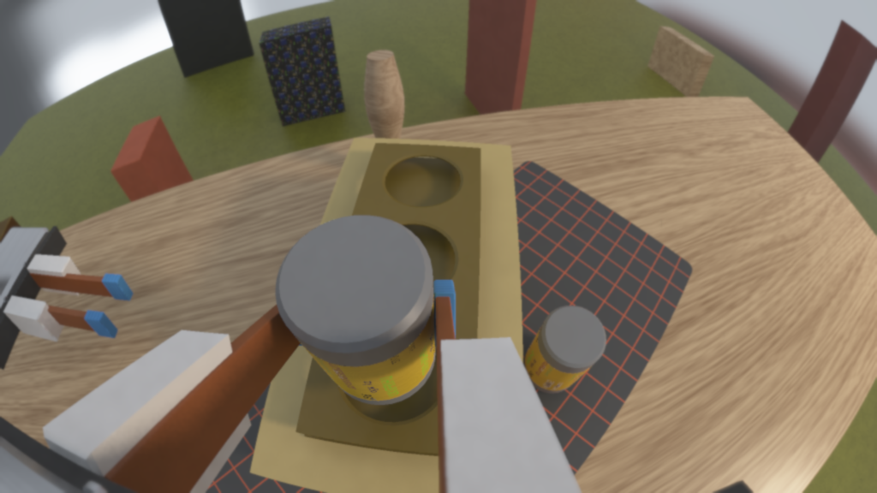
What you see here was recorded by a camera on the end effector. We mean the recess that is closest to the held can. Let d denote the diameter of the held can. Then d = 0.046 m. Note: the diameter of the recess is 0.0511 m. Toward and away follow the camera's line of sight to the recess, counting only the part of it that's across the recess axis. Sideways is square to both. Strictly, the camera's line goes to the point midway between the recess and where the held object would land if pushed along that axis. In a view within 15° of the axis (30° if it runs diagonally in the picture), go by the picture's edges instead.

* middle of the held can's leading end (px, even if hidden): (381, 353)
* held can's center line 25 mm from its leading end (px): (372, 330)
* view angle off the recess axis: 19.4 degrees
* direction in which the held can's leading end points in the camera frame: [0.01, 0.61, 0.79]
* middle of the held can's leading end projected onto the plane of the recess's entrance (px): (386, 368)
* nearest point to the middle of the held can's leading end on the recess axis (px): (387, 355)
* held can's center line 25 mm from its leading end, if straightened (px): (372, 329)
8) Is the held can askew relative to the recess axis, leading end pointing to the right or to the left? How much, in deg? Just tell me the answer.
0.9 degrees right
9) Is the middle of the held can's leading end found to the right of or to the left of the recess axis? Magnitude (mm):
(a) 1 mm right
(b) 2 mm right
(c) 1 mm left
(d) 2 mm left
d
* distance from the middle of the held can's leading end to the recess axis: 3 mm
